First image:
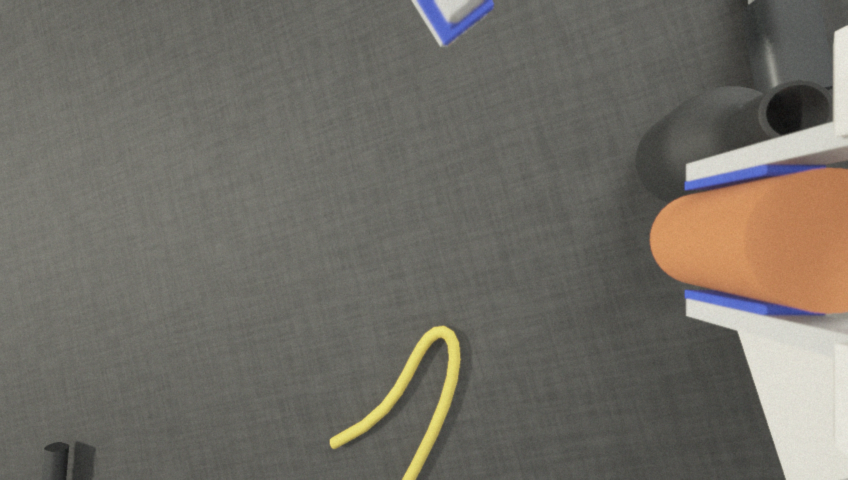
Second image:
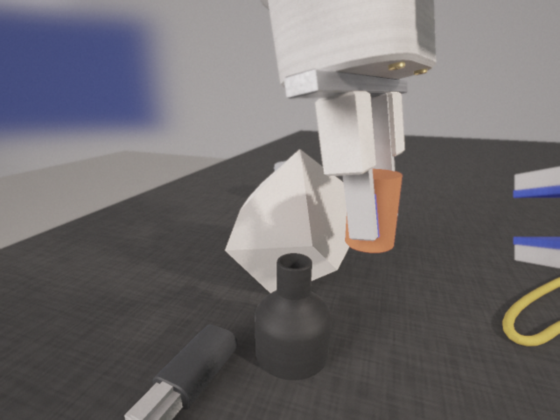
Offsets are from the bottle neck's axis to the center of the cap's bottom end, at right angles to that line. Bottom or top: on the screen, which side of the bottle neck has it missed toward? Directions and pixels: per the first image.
bottom
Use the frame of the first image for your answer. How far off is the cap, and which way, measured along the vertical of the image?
23 mm toward the bottom
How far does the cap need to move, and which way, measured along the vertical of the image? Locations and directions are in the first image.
23 mm toward the top
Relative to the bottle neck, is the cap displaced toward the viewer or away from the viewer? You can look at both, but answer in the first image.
Toward the viewer
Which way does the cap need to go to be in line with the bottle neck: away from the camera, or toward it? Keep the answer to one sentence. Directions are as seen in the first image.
It needs to go away from the camera.
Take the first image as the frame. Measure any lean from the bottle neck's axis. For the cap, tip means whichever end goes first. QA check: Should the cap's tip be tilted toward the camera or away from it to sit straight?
The tip should be tilted 2° away from the camera.
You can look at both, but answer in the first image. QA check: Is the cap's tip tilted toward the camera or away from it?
The tip is tilted 2° toward the camera.
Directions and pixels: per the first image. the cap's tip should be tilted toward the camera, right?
no
